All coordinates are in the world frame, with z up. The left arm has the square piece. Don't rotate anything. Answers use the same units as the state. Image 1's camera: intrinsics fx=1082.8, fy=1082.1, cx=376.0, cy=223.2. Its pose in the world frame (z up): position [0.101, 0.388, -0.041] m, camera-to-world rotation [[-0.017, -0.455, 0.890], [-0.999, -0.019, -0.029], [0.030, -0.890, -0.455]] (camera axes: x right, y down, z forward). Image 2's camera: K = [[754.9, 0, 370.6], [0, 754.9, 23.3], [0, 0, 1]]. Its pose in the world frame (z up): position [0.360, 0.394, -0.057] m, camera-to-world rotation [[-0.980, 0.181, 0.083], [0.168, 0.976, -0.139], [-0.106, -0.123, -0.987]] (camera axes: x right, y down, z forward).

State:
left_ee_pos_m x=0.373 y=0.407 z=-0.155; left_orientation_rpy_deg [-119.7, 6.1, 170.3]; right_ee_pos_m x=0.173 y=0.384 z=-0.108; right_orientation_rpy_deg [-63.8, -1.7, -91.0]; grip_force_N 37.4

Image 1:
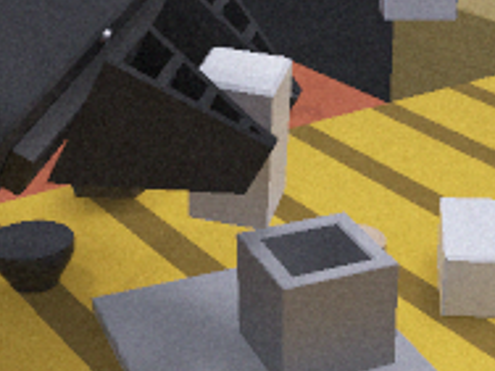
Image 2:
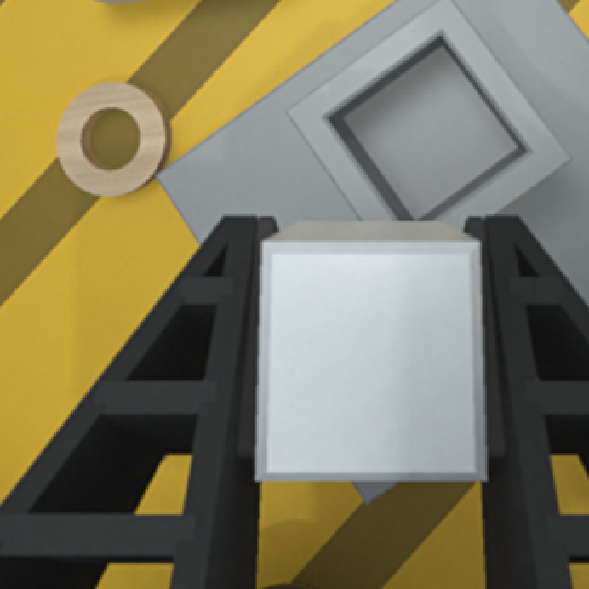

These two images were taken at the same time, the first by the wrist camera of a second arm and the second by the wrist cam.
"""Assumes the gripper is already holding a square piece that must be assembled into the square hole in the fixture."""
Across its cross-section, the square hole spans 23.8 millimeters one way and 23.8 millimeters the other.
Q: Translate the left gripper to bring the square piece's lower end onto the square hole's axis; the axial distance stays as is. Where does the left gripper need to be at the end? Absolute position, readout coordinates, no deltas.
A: x=0.361 y=0.384 z=-0.155

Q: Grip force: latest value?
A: 37.4 N

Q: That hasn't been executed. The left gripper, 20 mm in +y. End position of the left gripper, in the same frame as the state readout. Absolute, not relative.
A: x=0.373 y=0.427 z=-0.155
